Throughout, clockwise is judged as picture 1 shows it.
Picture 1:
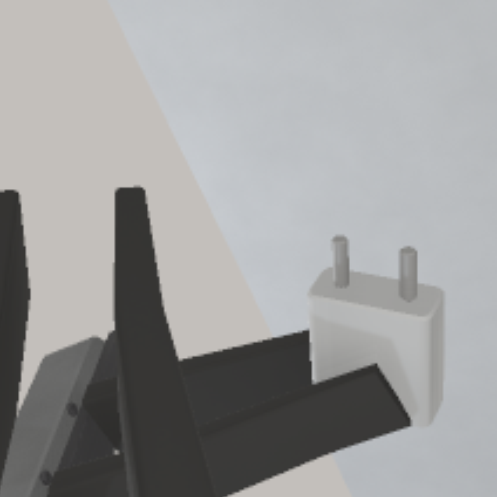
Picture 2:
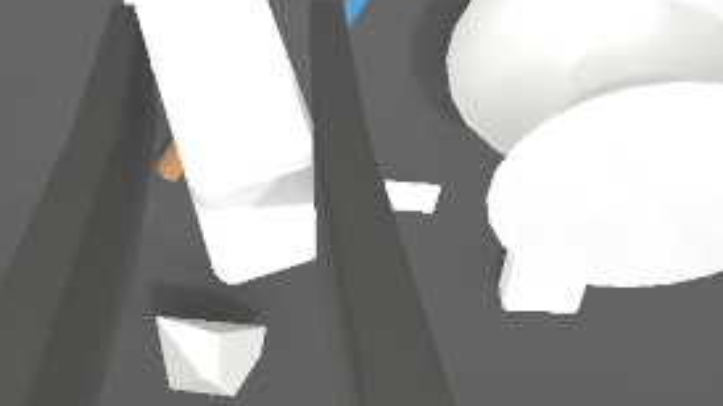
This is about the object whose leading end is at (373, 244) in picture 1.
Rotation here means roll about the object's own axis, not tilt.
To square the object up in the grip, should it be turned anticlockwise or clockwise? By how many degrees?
17.4 degrees anticlockwise

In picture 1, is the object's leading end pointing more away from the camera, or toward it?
toward
